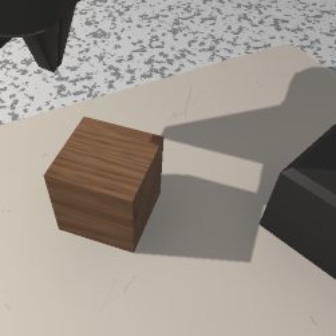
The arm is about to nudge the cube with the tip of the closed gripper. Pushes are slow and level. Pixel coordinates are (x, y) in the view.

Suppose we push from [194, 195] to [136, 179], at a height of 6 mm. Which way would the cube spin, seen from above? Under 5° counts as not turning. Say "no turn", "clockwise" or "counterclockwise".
counterclockwise
